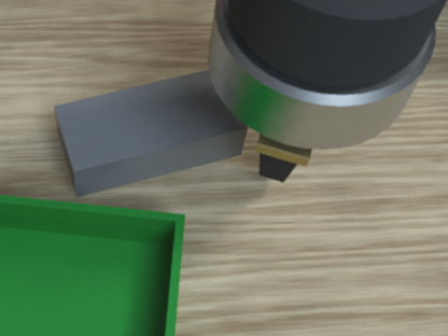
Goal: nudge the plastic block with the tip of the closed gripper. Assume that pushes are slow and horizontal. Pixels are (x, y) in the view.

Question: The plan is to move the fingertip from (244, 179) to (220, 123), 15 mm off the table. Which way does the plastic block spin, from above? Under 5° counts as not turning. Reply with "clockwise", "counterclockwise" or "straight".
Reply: counterclockwise
